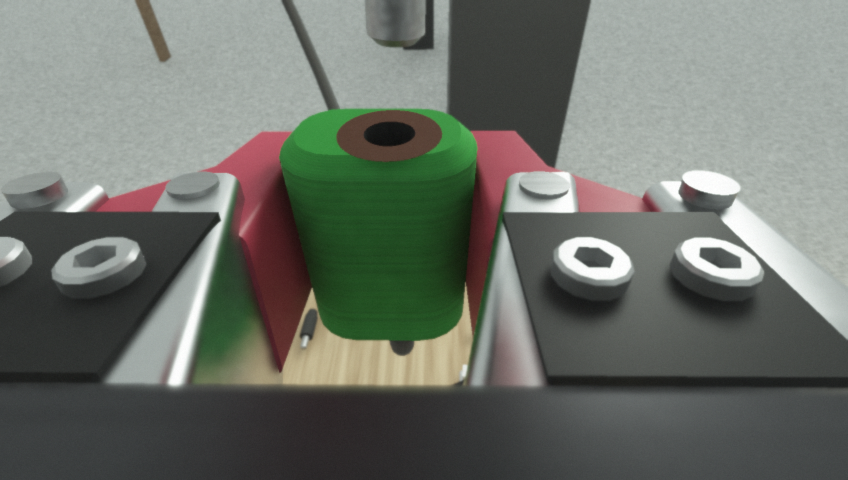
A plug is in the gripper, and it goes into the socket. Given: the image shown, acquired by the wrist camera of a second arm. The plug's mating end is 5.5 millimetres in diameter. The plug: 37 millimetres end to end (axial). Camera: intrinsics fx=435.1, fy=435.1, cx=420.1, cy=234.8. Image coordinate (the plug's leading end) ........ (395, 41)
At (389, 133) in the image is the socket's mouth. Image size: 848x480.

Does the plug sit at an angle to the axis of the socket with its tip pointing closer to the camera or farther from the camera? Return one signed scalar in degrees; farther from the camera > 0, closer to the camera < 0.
-1

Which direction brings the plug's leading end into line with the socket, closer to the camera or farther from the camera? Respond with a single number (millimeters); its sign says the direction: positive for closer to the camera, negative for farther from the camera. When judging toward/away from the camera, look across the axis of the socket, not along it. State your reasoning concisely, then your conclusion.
Tip at (395, 41), socket at (389, 133)
Gap along the axis ≈ 9.6 mm
Pushed straight in, it lands at (399, 132)
Its miss has a component of 0.8 px farther from the camera
Scale that way ≈ 4.38 px/mm
Offset = 0.8 / 4.38 = 0.2 mm
Answer: 0.2

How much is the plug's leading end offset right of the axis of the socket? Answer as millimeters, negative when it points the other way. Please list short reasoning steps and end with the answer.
Tip at (395, 41), socket at (389, 133)
Gap along the axis ≈ 9.6 mm
Pushed straight in, it lands at (399, 132)
Its miss has a component of 10.4 px right
Scale that way ≈ 9.11 px/mm
Offset = 10.4 / 9.11 = 1.1 mm
Answer: 1.1
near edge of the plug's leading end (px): (396, 47)
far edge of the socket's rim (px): (389, 121)
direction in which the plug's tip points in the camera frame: [-0.02, 0.77, 0.64]
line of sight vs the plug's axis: 74°
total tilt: 2°
